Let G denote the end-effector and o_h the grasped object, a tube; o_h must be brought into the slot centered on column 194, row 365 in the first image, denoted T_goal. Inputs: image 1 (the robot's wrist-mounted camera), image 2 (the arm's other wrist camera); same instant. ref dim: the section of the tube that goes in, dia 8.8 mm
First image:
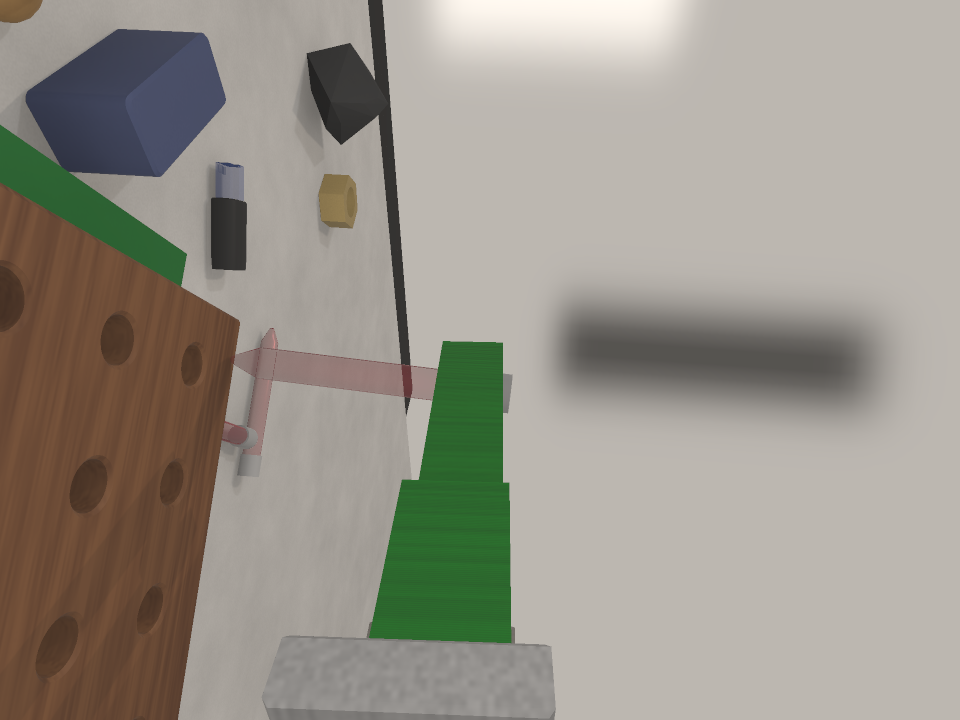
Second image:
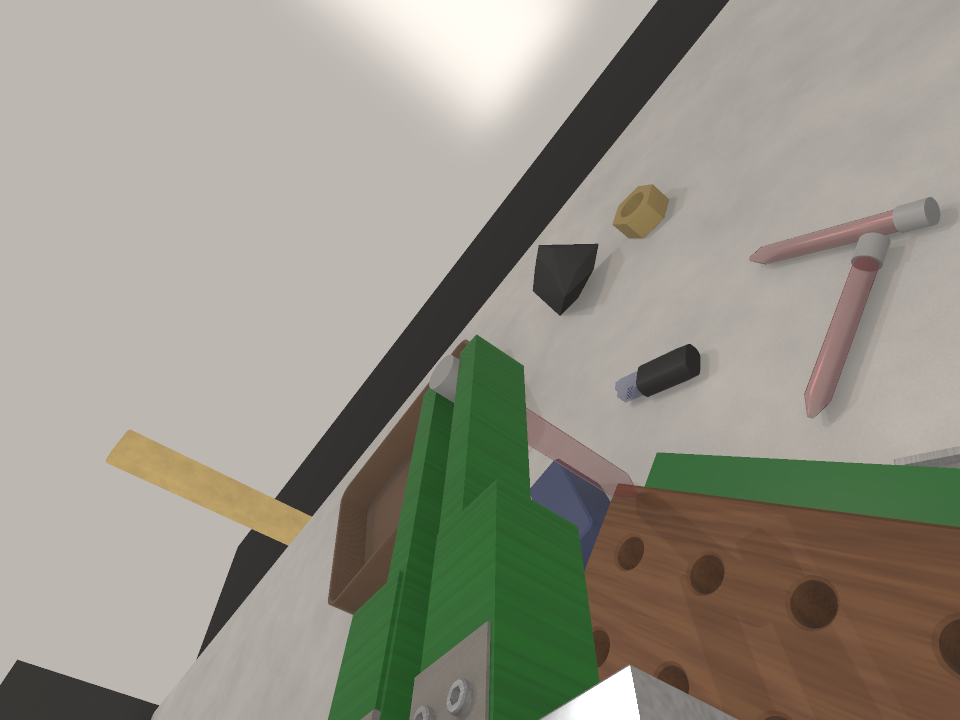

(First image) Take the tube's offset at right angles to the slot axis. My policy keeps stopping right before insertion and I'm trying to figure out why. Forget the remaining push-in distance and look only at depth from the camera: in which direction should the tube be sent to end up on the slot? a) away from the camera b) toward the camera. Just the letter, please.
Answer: b
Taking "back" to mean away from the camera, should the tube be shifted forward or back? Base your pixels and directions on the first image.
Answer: forward
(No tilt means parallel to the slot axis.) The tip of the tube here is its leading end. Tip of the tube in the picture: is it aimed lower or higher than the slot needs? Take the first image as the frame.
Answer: higher
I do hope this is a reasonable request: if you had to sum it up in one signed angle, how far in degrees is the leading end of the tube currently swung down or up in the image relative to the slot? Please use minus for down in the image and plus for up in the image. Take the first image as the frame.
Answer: +3°
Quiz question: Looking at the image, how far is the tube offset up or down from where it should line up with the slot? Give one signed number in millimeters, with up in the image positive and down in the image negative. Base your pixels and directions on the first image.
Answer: +2.3 mm
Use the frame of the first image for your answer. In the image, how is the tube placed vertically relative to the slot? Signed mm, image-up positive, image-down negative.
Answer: +2.3 mm
